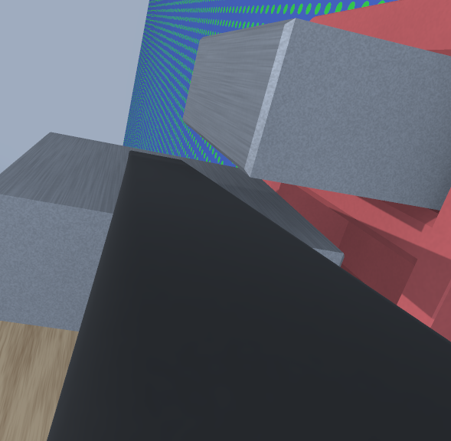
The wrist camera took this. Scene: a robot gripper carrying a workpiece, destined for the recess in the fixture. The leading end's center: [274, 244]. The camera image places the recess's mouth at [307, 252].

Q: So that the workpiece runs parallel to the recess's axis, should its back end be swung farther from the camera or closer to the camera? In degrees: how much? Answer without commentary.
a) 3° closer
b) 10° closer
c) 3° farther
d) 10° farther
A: a

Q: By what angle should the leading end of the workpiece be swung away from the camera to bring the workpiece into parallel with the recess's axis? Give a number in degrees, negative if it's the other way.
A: 3

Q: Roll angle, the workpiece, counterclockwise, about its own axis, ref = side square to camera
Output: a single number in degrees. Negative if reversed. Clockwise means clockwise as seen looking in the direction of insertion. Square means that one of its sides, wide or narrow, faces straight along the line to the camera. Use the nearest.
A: -20

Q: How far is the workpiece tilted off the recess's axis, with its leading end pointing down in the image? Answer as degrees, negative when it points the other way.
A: 1

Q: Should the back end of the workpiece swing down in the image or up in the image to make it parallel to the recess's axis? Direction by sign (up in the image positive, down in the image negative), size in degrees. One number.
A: -1
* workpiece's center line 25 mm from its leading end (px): [172, 227]
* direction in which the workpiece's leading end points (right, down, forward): [0.98, 0.17, 0.11]
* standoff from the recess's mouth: 9.7 mm
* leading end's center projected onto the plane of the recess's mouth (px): [311, 250]
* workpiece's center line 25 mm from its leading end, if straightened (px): [173, 230]
